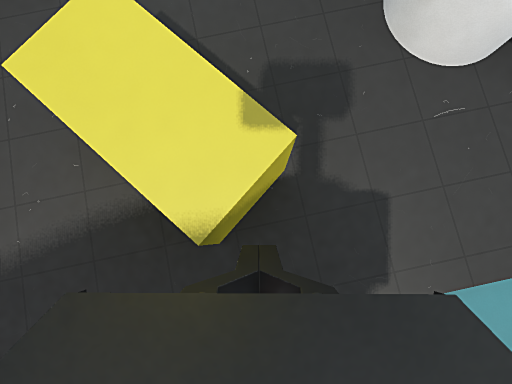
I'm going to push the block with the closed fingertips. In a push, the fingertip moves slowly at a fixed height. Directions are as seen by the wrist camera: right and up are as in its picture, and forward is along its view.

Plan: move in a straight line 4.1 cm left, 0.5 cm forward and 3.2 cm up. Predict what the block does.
It slides, and turns clockwise by about 15° (seen from above).
